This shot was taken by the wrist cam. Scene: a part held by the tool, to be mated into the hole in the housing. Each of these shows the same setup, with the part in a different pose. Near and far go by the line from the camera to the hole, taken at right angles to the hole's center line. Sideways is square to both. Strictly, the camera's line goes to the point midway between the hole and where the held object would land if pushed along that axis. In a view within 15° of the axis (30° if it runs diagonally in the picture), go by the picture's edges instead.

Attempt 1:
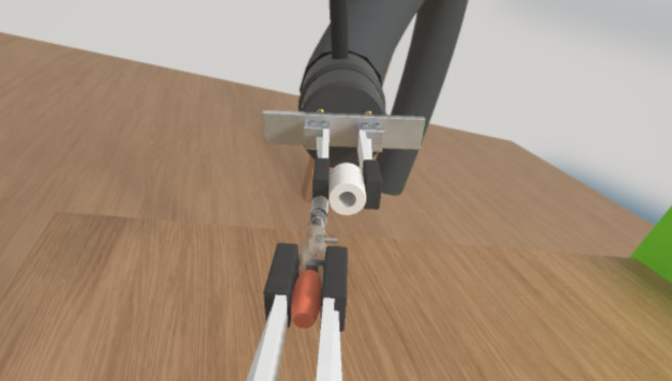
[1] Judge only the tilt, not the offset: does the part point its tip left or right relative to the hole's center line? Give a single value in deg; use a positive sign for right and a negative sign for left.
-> 2

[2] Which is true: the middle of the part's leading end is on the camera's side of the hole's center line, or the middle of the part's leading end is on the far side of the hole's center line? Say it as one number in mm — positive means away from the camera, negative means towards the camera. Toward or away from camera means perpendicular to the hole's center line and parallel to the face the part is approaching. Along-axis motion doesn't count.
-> -0.8

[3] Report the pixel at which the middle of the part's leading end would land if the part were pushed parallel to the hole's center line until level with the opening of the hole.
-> (320, 198)

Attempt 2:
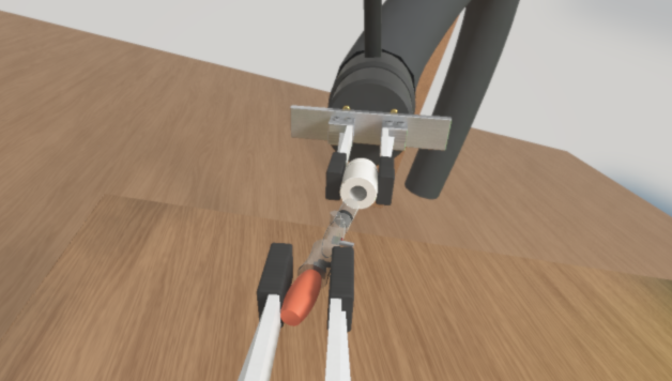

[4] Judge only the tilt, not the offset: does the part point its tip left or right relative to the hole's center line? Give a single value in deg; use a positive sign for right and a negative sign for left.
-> 10

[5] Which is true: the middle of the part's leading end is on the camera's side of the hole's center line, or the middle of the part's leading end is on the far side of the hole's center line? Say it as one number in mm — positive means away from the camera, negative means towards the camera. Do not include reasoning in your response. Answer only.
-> 0.7

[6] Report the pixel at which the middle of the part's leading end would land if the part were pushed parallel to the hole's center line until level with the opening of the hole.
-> (352, 194)

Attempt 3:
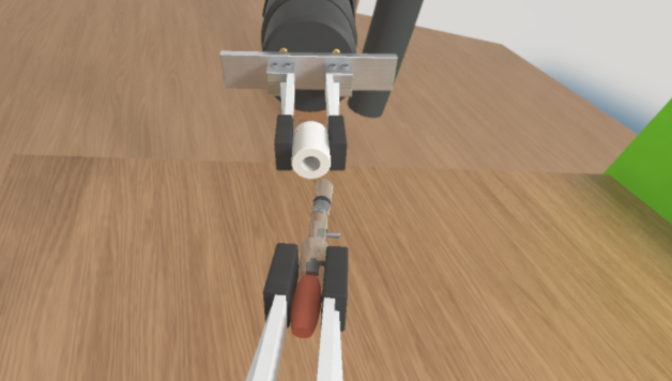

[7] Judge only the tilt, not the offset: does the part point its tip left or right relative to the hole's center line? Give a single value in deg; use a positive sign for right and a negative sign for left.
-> 7

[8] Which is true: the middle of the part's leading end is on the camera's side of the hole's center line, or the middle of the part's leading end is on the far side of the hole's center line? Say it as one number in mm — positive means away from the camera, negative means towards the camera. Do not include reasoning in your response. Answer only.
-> 4.2

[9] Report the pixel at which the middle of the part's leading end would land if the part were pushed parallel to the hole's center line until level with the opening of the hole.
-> (323, 170)

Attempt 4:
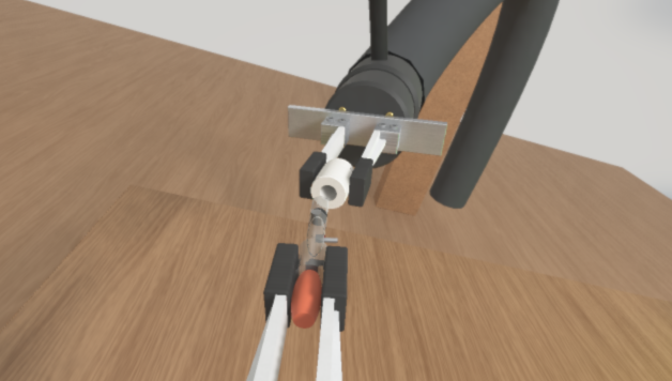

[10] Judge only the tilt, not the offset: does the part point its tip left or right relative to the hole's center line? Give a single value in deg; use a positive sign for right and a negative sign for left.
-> -11

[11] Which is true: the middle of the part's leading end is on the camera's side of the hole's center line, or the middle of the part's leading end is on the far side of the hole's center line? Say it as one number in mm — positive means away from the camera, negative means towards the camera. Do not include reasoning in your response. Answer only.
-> 1.0

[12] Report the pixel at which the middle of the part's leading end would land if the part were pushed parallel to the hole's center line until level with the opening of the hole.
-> (325, 193)

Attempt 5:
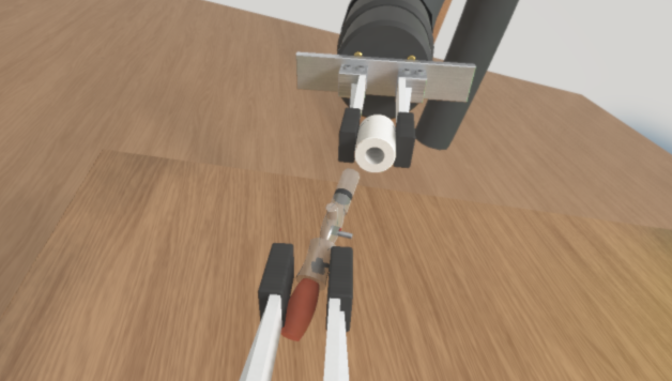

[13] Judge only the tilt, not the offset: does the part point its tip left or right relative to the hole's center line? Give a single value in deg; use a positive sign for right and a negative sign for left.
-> 9

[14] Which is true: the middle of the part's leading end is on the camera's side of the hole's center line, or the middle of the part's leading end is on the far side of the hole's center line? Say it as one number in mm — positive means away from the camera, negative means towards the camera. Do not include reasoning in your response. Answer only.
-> 4.7

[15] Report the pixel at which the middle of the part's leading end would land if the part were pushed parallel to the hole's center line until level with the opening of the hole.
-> (353, 162)

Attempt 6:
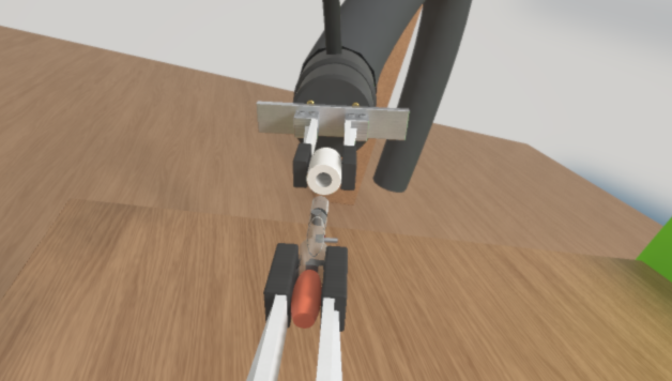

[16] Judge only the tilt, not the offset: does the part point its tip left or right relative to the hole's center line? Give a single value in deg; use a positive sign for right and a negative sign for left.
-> 0

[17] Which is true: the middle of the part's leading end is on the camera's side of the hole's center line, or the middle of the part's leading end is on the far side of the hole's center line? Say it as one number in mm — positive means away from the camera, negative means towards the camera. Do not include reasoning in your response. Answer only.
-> 0.0

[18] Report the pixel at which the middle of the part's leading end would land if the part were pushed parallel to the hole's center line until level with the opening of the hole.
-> (323, 180)
